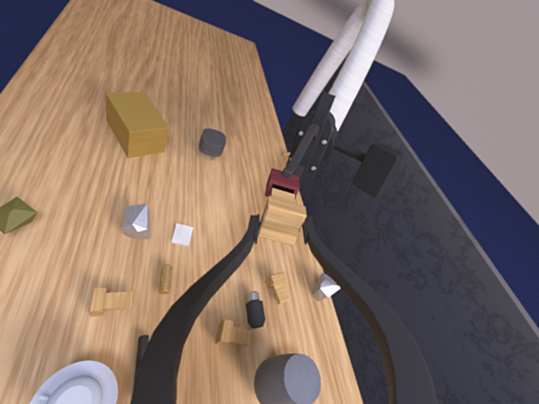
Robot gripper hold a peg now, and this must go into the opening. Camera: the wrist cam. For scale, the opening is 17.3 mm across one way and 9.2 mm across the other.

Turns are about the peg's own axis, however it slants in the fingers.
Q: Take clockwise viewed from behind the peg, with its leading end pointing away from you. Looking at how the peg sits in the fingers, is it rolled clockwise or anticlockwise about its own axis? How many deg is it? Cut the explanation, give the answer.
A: 18° clockwise
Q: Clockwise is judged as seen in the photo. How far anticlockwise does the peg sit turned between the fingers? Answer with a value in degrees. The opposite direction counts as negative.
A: -18
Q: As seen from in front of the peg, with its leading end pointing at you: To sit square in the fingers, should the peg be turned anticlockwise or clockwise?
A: Clockwise
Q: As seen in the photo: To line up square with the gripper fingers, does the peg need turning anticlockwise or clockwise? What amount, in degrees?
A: 18° anticlockwise
